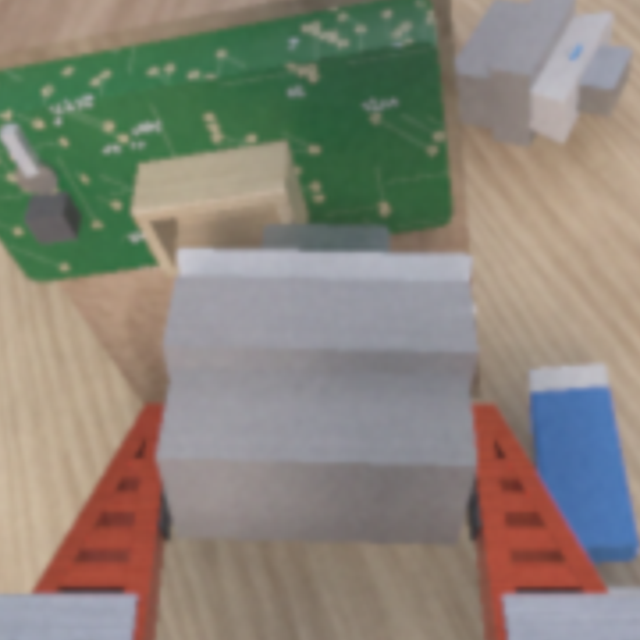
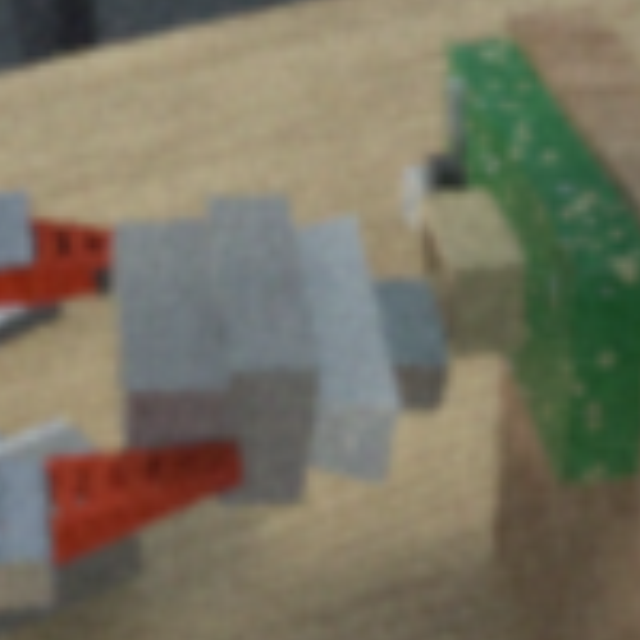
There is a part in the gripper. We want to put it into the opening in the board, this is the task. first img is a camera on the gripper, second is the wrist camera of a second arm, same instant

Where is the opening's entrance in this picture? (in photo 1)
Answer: (221, 236)

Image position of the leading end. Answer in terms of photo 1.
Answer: (326, 248)

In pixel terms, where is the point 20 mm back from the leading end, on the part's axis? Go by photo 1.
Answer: (322, 348)

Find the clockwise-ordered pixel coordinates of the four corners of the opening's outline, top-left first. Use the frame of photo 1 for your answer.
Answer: (148, 220), (274, 202), (291, 252), (173, 268)

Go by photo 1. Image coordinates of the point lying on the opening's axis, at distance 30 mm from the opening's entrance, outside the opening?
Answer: (207, 402)

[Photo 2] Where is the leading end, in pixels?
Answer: (435, 344)

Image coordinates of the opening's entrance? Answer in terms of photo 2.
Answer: (435, 274)

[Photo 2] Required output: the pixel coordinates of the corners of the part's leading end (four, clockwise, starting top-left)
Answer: (429, 280), (451, 362), (442, 409), (421, 327)

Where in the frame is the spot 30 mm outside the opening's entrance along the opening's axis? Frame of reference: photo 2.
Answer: (233, 296)

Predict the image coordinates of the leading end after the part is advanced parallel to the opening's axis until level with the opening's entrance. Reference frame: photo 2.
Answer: (459, 341)

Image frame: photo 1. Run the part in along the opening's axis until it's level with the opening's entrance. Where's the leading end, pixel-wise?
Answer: (325, 231)

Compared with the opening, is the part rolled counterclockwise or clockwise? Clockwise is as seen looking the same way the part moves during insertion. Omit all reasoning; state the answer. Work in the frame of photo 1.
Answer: clockwise

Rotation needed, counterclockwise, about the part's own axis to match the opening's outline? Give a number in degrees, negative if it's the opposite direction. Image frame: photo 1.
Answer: +11

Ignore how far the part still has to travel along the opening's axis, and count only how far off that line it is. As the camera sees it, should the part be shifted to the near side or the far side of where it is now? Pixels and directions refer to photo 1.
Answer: the far side

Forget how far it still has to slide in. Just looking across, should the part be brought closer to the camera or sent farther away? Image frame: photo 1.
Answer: farther away

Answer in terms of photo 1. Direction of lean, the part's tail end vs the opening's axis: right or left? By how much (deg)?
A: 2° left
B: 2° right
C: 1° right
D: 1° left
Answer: A

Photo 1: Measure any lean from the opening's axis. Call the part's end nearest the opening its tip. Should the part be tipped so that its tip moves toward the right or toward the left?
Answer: Its tip should move toward the left.

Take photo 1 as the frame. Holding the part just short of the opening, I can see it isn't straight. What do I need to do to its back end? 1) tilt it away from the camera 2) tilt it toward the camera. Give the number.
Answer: 1

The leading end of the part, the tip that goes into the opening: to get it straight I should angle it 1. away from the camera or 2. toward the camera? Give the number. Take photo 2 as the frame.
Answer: 2

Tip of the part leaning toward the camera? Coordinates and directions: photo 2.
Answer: No
